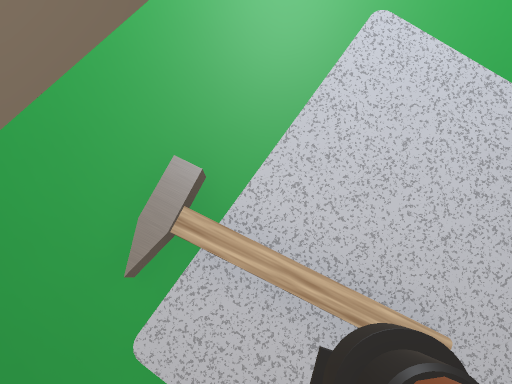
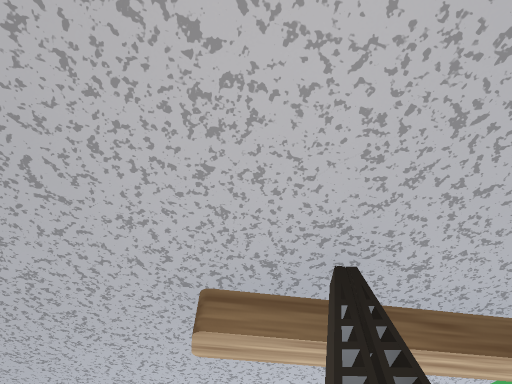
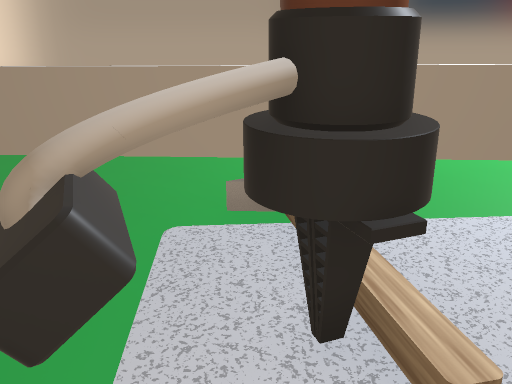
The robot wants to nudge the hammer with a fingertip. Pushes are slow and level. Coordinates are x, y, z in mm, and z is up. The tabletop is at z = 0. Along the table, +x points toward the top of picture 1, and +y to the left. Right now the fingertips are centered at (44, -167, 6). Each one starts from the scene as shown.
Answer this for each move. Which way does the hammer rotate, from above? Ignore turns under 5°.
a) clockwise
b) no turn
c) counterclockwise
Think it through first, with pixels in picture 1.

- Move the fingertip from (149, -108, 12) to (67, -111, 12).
Center of mass: (184, 218)
Path: (282, 235) to (287, 336)
Looking along the push, its line passes 84 mm left of the center of mass.
Pushing on the left turns it clockwise.
Answer: a

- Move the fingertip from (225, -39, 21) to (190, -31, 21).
Center of mass: (184, 218)
Path: (202, 147) to (192, 186)
The line of the push goes through the center of mass.
That leaves almost no lever to turn it.
Answer: b

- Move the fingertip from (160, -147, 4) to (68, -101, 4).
Center of mass: (184, 218)
Path: (325, 223) to (274, 333)
Looking along the push, its line passes 112 mm left of the center of mass.
Pushing on the left turns it clockwise.
Answer: a
